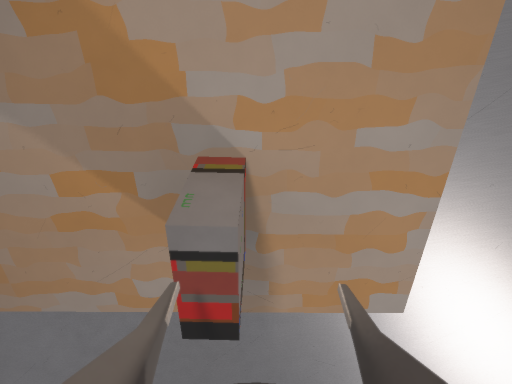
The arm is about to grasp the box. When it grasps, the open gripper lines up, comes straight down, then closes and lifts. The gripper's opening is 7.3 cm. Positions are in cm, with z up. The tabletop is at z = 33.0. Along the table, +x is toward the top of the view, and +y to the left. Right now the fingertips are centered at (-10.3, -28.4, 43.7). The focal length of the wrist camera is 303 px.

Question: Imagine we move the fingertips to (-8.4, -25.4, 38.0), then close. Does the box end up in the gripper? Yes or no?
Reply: Yes

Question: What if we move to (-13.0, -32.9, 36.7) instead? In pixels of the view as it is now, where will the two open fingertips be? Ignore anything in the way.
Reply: (270, 238) and (374, 239)

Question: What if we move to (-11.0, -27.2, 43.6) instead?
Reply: (155, 294) and (309, 296)

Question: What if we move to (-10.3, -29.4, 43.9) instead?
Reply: (198, 288) and (359, 290)

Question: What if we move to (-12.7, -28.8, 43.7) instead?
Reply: (192, 320) and (339, 322)

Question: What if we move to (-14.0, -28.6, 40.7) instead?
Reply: (201, 292) and (322, 293)

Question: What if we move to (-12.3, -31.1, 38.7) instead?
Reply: (243, 249) and (358, 251)

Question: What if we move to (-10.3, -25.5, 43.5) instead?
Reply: (117, 280) and (273, 282)

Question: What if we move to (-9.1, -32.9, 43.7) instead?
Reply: (277, 266) and (444, 268)
